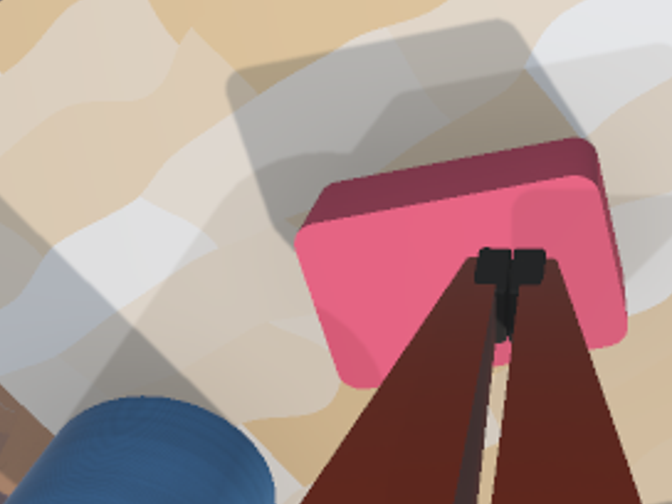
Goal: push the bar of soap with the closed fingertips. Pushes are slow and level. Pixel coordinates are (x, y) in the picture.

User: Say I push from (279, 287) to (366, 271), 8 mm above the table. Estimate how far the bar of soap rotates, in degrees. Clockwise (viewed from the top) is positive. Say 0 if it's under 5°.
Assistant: 0
